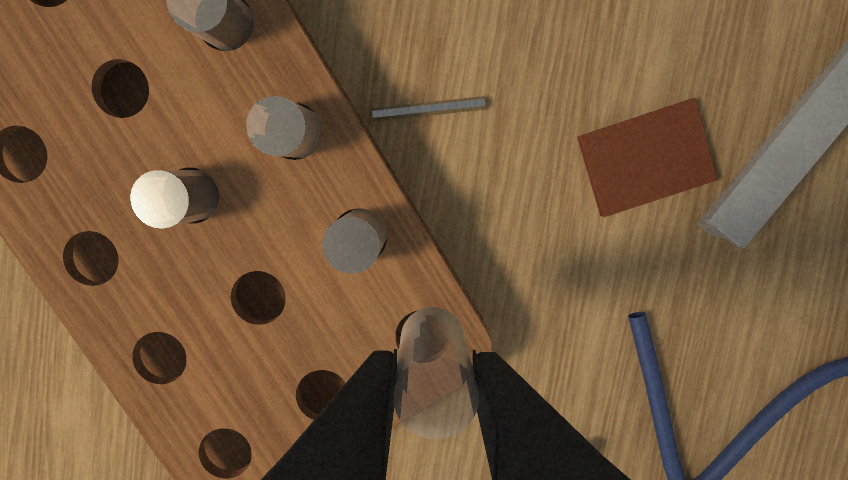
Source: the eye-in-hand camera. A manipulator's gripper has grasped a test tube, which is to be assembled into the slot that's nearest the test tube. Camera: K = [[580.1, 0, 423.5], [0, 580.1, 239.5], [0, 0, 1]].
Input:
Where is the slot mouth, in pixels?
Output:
(422, 336)
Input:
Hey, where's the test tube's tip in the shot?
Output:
(432, 337)
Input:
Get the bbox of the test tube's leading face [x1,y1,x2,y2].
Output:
[404, 309, 460, 364]
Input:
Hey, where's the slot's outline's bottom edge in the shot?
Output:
(422, 362)
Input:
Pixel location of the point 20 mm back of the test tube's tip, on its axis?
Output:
(433, 360)
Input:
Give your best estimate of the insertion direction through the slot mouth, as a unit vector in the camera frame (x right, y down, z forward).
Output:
[0.00, -0.12, 0.99]
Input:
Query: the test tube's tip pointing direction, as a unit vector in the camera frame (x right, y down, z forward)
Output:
[0.00, -0.12, 0.99]
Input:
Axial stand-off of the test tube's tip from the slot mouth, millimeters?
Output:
43.9 mm
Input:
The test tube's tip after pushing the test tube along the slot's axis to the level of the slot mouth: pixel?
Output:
(430, 301)
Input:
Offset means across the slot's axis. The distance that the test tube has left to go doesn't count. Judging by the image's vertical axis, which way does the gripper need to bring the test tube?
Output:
Down
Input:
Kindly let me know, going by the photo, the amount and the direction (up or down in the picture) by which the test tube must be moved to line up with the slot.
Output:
Down, 13.0 mm
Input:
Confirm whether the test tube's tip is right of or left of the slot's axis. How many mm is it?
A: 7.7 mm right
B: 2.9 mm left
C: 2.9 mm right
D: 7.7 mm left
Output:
C
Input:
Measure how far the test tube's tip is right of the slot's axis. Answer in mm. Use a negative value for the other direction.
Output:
2.9
